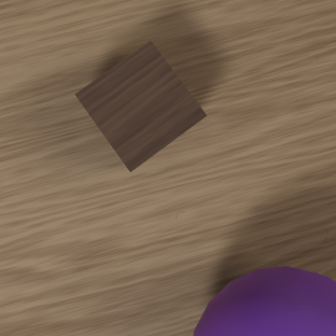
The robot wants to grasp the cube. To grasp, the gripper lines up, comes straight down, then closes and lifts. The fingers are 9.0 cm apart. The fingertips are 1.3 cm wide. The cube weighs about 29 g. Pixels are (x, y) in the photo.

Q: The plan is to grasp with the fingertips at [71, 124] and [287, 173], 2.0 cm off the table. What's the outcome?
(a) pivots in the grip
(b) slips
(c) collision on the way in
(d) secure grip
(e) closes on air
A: b
